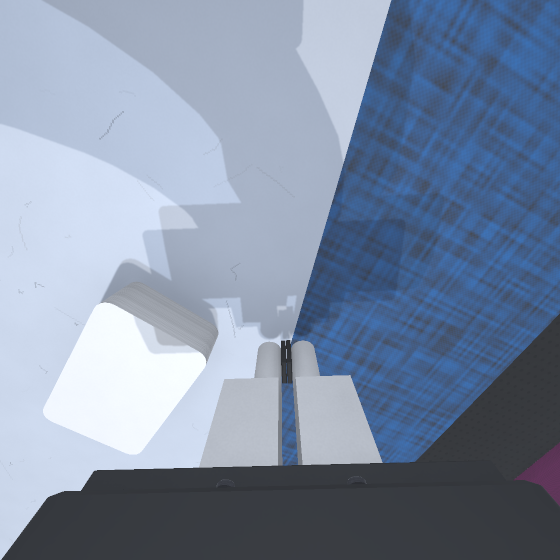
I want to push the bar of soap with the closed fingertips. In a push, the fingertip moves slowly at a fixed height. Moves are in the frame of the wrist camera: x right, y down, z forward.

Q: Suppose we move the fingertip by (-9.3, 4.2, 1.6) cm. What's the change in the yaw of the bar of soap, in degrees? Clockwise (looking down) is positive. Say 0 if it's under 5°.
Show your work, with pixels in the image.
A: The push goes from (286, 349) to (133, 410).
In the image, it goes mostly left.
The center of mass is at (134, 371).
The push's line passes below the center of mass.
Pushing left, below the center of mass, turns it clockwise.
Answer: 20
